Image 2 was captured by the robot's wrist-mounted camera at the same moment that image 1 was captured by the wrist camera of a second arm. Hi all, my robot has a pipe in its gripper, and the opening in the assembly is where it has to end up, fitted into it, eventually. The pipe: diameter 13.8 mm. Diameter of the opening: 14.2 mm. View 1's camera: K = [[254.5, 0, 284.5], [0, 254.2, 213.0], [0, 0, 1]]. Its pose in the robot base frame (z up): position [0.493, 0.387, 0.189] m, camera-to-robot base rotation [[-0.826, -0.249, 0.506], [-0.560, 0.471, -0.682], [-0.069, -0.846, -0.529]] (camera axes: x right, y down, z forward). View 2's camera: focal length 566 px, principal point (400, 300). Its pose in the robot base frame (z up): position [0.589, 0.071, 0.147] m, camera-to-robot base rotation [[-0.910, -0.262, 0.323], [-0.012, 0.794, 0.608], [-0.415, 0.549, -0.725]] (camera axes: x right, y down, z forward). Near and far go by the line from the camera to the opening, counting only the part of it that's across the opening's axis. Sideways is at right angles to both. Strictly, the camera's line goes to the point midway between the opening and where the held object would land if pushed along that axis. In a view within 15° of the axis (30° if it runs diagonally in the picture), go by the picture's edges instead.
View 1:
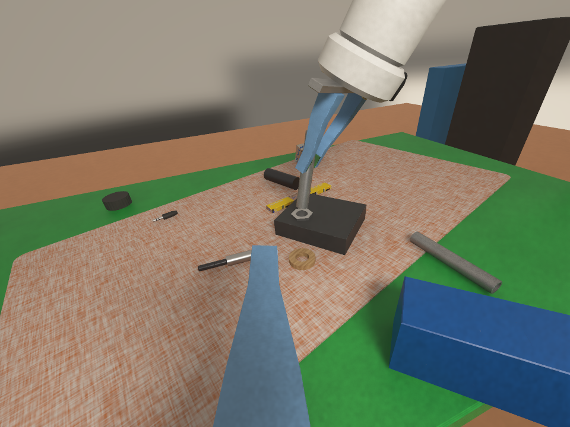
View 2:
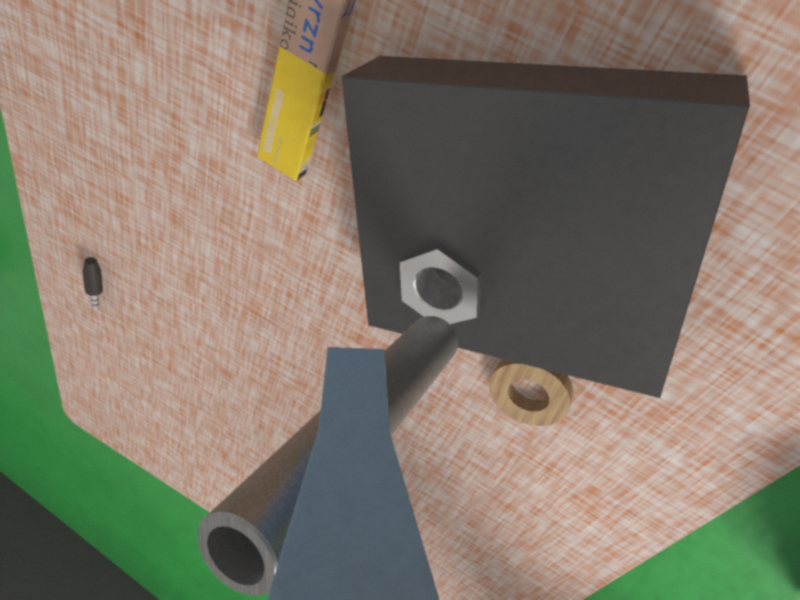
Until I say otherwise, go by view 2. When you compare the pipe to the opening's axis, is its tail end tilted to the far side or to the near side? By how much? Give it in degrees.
16.0° to the near side
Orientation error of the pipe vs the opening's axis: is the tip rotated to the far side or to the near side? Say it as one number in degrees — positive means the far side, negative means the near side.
16.0
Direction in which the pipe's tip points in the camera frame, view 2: [0.38, -0.30, 0.87]
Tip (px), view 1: (301, 206)
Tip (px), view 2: (433, 340)
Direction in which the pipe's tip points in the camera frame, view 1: [-0.11, 0.94, 0.31]
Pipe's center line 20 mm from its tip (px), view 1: (304, 190)
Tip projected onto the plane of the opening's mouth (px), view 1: (302, 216)
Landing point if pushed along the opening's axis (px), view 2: (451, 311)
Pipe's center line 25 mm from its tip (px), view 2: (397, 378)
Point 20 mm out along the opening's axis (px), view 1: (301, 198)
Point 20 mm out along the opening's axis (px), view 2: (409, 331)
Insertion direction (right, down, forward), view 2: [0.42, -0.55, 0.73]
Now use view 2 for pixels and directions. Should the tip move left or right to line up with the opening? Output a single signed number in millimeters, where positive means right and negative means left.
-6.5
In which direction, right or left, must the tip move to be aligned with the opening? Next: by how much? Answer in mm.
6.5 mm left
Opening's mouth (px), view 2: (437, 290)
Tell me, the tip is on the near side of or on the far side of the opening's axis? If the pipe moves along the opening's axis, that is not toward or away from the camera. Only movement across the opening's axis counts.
Far side
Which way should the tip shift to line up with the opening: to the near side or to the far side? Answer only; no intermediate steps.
Near side
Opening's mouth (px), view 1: (301, 213)
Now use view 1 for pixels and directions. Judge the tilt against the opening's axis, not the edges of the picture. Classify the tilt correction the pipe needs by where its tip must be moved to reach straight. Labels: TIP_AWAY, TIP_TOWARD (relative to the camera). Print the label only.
TIP_AWAY
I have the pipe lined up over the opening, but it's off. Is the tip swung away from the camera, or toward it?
Toward the camera.
